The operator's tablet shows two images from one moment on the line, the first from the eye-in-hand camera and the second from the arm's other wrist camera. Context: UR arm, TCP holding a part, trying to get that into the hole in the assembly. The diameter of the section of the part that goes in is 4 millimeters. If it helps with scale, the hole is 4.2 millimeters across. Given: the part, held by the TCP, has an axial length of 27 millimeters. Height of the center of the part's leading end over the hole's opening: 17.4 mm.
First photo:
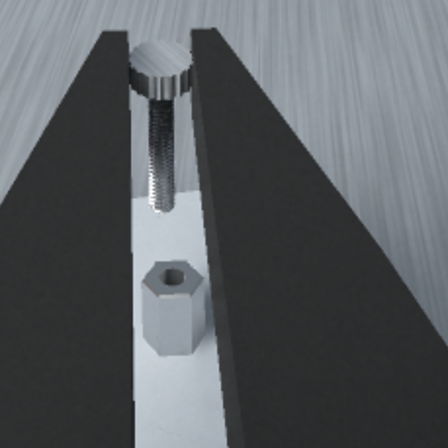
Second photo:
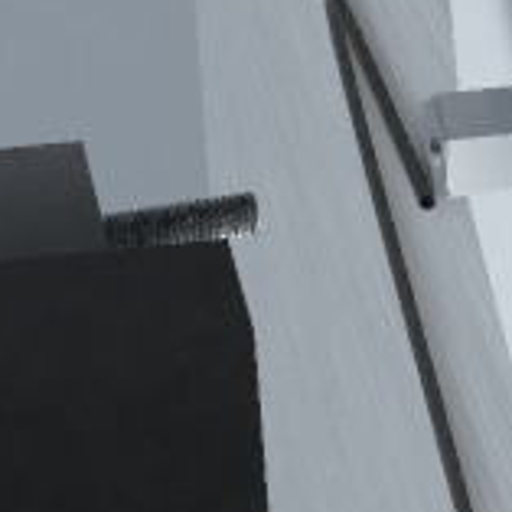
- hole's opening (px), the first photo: (172, 277)
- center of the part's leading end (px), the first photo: (162, 205)
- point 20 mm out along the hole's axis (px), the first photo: (170, 167)
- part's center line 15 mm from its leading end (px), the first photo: (161, 124)
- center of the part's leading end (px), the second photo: (256, 212)
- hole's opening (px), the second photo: (434, 146)
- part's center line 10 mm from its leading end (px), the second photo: (146, 229)
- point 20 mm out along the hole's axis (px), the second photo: (217, 168)
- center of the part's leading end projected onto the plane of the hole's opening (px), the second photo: (452, 193)
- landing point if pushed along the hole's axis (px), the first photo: (164, 302)

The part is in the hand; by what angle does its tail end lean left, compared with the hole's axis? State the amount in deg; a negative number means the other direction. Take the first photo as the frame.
-0.6

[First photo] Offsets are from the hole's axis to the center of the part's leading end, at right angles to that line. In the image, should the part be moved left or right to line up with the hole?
Right

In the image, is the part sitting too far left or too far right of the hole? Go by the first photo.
Left

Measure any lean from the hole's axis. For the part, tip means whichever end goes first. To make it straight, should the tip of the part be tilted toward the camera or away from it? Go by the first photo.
The tip should be tilted 6.6° toward the camera.

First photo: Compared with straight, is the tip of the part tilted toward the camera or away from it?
The tip is tilted 6.6° away from the camera.

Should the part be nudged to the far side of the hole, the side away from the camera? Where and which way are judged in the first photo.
Yes

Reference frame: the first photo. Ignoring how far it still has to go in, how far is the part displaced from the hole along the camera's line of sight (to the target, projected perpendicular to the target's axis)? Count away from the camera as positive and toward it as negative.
-6.0 mm

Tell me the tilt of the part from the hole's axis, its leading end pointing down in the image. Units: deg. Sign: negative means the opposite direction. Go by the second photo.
-2.7

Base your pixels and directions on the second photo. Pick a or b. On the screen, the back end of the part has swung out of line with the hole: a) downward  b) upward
a

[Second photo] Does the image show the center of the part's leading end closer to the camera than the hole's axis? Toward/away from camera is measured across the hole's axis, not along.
yes

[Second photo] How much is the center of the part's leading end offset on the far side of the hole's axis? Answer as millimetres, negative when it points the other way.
-4.5
